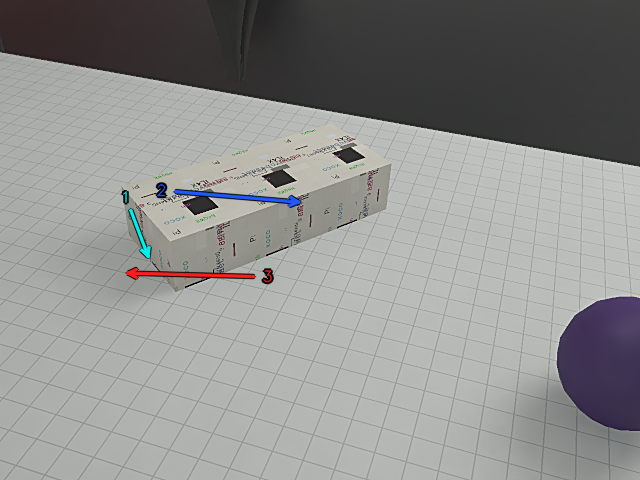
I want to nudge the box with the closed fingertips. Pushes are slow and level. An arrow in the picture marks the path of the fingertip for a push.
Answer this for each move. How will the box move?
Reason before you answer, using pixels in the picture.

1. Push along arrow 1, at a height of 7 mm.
Center of mass: [262, 198]
Path: [130, 210] to [148, 256]
Looking along the push, its line passes 89 mm right of the center of mass.
Pushing on the right turns it counterclockwise.
Answer: It slides, and turns counterclockwise by about 20° (seen from above).
